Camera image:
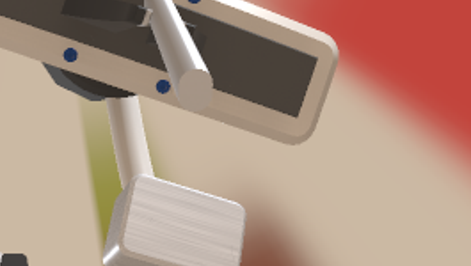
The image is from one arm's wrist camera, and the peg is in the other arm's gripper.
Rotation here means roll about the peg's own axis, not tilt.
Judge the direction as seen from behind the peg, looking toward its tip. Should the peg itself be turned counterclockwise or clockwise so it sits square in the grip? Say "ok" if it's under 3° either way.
counterclockwise
